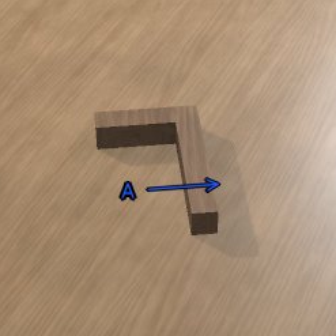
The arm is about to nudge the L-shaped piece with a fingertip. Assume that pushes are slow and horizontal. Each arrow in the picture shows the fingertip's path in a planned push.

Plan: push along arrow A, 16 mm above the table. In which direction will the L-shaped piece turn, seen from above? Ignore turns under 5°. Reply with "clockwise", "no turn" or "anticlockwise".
anticlockwise
